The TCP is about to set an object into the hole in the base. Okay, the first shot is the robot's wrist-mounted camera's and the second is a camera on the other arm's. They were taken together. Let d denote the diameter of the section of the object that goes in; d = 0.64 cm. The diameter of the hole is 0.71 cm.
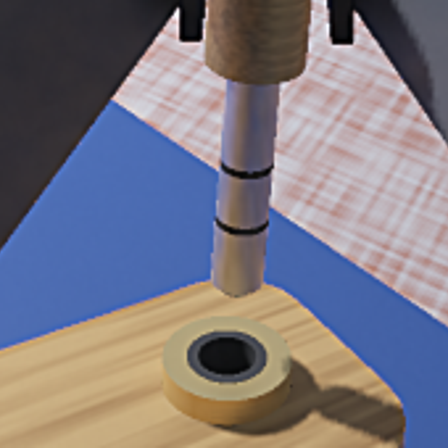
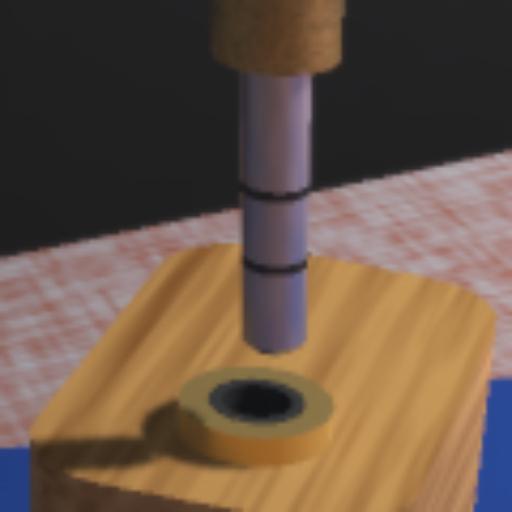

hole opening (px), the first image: [227, 356]
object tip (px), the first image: [236, 285]
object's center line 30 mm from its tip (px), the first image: [255, 60]
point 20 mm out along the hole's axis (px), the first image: [232, 206]
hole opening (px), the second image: [257, 401]
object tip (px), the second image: [274, 345]
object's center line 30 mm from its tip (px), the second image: [276, 53]
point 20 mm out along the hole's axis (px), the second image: [268, 219]
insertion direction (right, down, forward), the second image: [-0.16, 0.84, 0.52]
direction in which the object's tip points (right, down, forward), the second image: [-0.11, 0.84, 0.52]
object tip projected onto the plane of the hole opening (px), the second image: [269, 414]
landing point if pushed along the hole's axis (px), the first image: [234, 341]

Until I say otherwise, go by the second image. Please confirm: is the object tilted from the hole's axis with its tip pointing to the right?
yes

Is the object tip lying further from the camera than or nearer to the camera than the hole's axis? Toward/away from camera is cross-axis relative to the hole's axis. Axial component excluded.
nearer

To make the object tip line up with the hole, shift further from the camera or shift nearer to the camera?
further

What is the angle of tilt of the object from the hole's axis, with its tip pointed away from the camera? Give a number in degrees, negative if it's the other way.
0.0

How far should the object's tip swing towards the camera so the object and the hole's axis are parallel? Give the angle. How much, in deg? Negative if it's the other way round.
0.0
